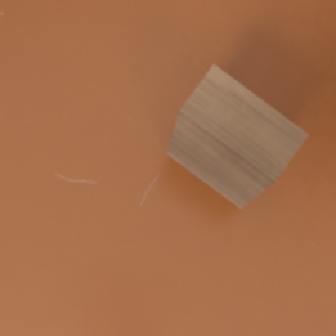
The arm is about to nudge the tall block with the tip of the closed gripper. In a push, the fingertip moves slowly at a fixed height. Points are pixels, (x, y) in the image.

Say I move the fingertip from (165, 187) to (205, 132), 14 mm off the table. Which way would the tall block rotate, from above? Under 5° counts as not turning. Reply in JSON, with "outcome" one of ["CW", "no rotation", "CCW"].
{"outcome": "CW"}
